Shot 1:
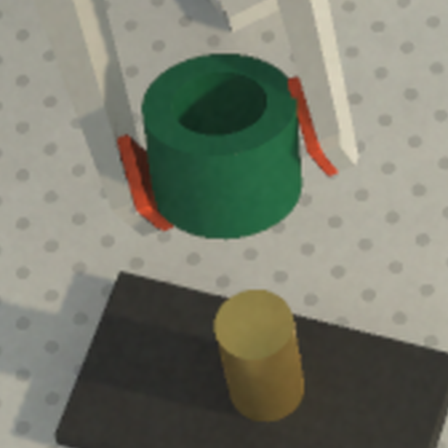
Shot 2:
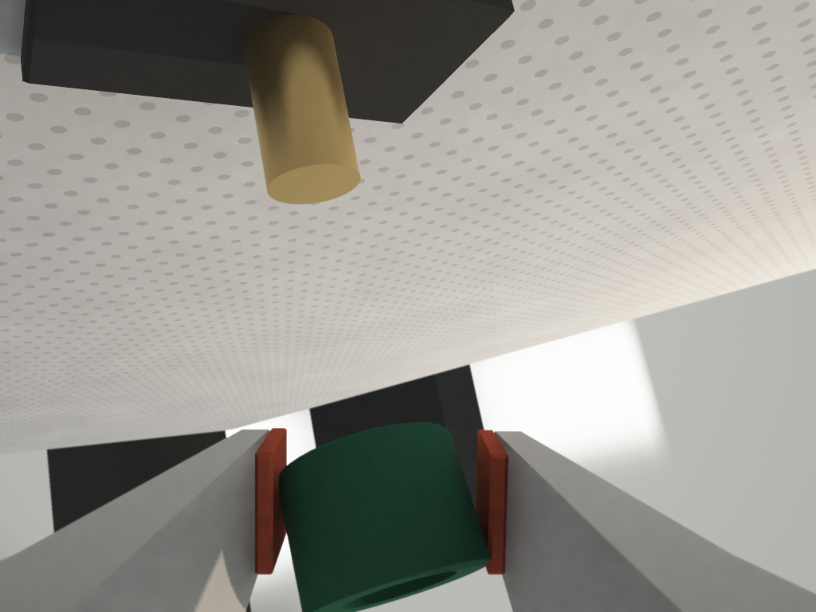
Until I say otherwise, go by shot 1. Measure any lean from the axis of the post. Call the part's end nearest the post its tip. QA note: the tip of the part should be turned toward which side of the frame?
Right

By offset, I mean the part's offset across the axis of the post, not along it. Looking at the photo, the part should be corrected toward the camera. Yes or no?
Yes

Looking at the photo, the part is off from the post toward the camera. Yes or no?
No

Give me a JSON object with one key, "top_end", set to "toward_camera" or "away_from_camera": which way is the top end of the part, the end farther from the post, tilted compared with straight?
{"top_end": "away_from_camera"}

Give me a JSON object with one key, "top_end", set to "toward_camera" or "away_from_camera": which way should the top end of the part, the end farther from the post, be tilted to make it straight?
{"top_end": "toward_camera"}

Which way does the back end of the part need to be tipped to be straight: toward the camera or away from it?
The back end needs to be tipped toward the camera.
